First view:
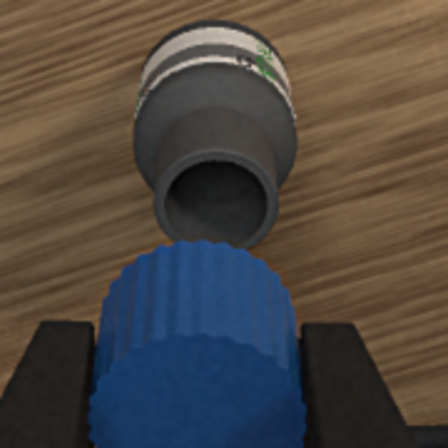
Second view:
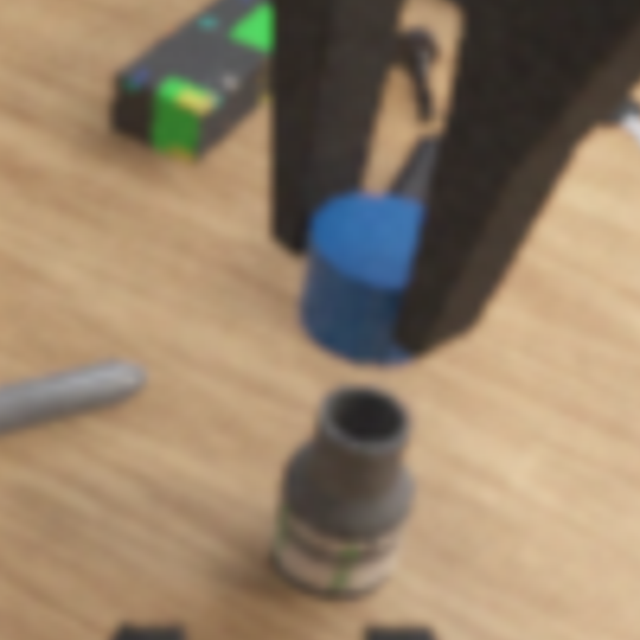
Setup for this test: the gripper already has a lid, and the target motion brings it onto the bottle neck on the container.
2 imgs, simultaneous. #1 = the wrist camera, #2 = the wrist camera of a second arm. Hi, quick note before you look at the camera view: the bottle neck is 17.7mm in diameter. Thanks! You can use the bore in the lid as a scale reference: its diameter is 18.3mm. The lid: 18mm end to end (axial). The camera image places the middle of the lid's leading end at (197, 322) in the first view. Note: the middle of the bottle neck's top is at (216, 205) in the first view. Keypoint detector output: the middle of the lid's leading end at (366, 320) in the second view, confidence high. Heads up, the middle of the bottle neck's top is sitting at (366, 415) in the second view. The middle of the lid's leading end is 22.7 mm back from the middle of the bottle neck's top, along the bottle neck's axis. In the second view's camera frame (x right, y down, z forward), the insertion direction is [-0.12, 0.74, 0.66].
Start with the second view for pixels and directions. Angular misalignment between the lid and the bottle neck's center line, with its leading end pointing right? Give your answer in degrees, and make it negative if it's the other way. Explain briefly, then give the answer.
Leading end at (366, 320)
10 mm back along its center line: (376, 275)
If it were straight, that would be at (376, 275)
The difference has a component of 0.0 px left
At about 6.04 px/mm, that's 0.0 / 6.04 = 0.0 mm
Its rear end leans asin(0.0 / 10) = 0° that way
Answer: 0
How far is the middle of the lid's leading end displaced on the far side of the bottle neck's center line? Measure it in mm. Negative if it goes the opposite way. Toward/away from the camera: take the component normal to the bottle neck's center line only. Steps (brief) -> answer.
The second view: leading end at (366, 320), bottle neck at (366, 415)
The first view: leading end at (197, 322), bottle neck at (216, 205)
Let g be the gap along the axis, d the offset away from the second view's camera, and s the offset to the right in the second view
s ≈ -3.9 mm
In the second view it looks 15.6 mm out along the axis: 0.72 g + 0.7 d + 0.01 s = 15.6
In the first view it looks 14.3 mm out along the axis: 0.51 g - 0.7 d - 0.5 s = 14.3
Solving: g = 22.8 mm, d = -1.1 mm
Answer: -1.1
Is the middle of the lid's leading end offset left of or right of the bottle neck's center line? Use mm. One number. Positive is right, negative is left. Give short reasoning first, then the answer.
Leading end at (366, 320), bottle neck at (366, 415)
Gap along the axis ≈ 22.7 mm
Pushed straight on, it lands at (344, 414)
Its miss has a component of 21.6 px left
Scale that way ≈ 5.55 px/mm
Offset = 21.6 / 5.55 = 3.9 mm
Answer: -3.9
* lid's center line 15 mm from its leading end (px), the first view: (197, 405)
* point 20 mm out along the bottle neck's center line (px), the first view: (218, 288)
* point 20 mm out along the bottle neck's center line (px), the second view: (386, 334)
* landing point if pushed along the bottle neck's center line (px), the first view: (198, 224)
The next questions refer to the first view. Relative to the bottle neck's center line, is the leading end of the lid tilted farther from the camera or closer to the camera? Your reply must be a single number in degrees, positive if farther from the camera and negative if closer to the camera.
0
